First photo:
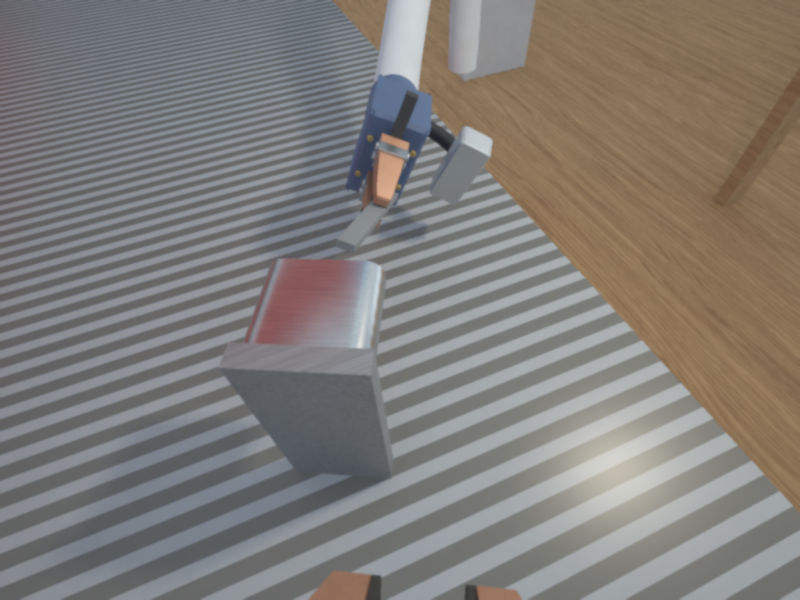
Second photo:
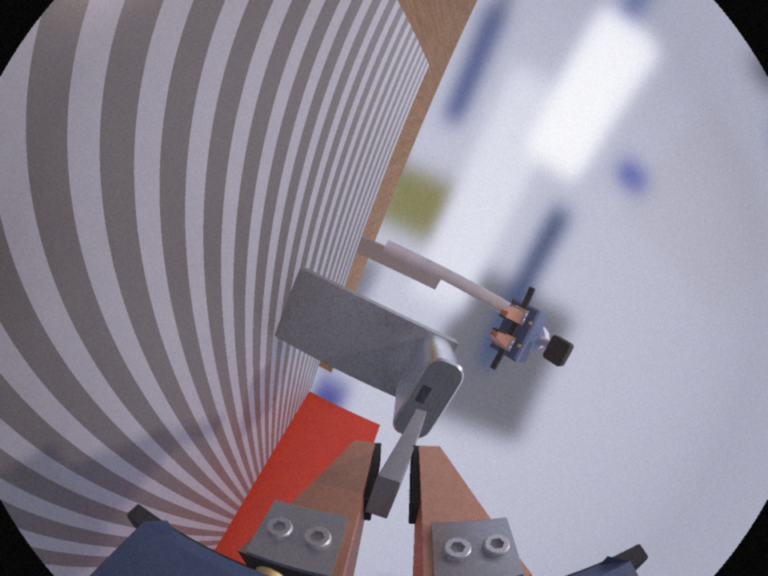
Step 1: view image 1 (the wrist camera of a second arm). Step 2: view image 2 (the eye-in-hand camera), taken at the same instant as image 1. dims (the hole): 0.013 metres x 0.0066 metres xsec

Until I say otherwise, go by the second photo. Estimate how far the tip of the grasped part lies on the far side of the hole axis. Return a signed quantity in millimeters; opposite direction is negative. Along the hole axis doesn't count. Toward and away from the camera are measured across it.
-1

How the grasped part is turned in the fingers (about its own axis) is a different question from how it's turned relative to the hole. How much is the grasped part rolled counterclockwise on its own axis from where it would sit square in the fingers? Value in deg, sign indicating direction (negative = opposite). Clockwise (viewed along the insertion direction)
-11

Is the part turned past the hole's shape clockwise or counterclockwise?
counterclockwise

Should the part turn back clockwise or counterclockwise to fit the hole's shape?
clockwise

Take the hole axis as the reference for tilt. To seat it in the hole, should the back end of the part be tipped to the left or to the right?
right

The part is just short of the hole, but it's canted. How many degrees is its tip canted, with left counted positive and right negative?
-6°

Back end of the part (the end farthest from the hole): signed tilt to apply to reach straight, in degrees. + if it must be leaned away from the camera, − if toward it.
19°

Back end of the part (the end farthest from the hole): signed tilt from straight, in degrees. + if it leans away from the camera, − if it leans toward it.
-19°

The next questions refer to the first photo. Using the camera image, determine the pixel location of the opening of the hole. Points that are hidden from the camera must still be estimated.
[337, 281]

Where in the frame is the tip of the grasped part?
[345, 246]

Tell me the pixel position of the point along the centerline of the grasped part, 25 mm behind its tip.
[360, 228]

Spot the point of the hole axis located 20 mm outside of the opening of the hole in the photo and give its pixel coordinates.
[343, 256]

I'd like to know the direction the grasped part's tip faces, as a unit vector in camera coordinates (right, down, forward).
[-0.31, 0.57, -0.76]

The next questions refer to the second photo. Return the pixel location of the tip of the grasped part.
[418, 420]

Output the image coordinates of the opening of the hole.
[423, 394]

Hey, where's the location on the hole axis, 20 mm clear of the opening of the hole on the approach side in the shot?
[424, 410]

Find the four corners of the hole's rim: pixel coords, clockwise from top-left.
[423, 384], [432, 388], [422, 404], [413, 400]

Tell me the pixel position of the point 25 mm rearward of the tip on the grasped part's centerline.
[412, 433]

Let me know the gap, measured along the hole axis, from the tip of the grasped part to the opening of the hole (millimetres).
32

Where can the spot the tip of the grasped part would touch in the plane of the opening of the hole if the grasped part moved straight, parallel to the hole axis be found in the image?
[416, 393]

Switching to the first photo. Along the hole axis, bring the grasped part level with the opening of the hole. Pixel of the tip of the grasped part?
[336, 286]

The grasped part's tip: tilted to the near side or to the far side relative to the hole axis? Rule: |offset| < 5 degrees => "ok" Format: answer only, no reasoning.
Near side

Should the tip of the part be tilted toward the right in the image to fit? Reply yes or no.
yes

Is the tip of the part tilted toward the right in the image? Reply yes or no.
no
